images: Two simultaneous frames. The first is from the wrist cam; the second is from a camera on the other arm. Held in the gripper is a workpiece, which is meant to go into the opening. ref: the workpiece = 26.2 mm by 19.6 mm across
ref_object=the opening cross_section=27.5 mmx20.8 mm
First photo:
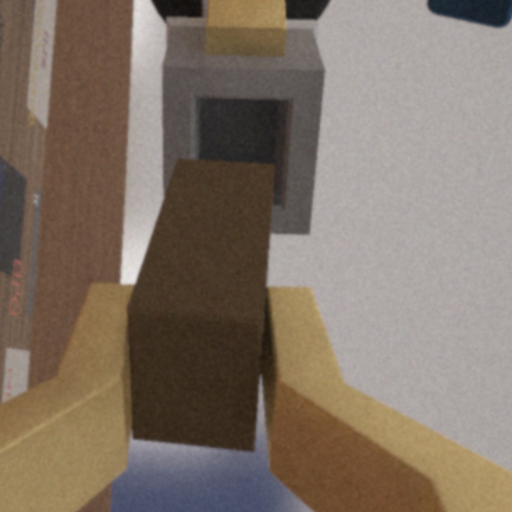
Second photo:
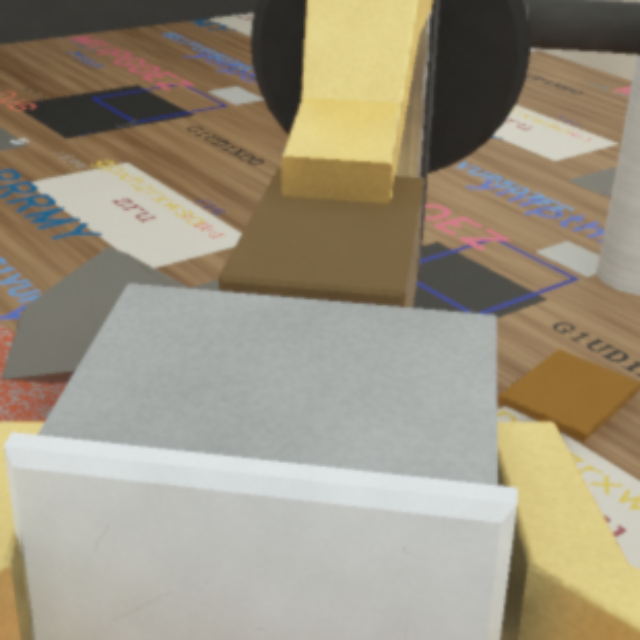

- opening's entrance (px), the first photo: (239, 155)
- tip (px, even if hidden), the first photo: (224, 216)
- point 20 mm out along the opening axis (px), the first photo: (240, 196)
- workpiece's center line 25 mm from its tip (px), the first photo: (211, 286)
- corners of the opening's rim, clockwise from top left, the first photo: (195, 99), (288, 101), (280, 207), (194, 204)
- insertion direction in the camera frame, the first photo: [0.05, -0.47, 0.88]
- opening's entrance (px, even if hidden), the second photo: (305, 427)
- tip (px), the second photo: (308, 347)
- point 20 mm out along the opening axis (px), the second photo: (326, 342)
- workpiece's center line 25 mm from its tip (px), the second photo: (330, 278)
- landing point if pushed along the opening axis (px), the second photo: (281, 446)
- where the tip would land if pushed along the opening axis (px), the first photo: (225, 166)
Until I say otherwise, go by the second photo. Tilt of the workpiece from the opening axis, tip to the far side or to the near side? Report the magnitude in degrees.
4.5° to the near side
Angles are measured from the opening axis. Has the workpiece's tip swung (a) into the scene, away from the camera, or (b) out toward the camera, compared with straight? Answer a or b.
b
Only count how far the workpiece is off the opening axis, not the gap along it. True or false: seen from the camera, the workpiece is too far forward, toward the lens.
False
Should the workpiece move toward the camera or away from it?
toward
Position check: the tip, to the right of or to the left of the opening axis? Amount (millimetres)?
2.3 mm left
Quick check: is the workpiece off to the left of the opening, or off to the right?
It's off to the left.
